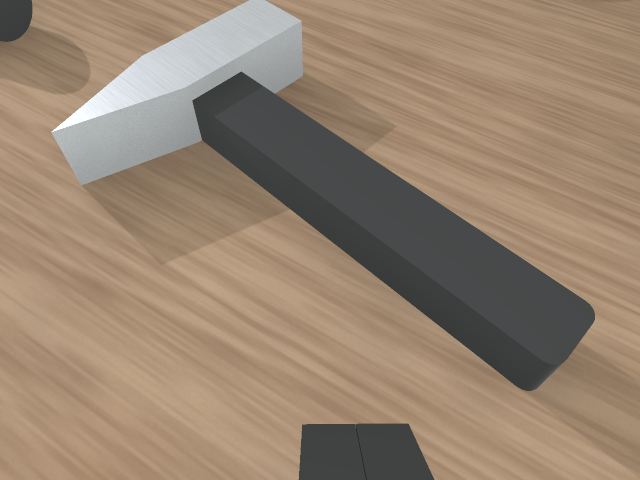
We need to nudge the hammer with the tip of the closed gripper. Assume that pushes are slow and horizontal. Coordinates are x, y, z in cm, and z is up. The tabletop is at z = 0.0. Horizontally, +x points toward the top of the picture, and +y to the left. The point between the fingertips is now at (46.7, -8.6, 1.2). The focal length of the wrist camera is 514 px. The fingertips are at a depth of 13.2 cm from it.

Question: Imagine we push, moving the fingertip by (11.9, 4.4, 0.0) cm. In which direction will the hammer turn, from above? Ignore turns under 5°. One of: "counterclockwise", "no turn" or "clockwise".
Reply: counterclockwise

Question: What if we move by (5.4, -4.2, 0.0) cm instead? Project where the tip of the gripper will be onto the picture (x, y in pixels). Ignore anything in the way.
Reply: (479, 264)

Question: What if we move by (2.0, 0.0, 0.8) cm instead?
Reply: (354, 356)
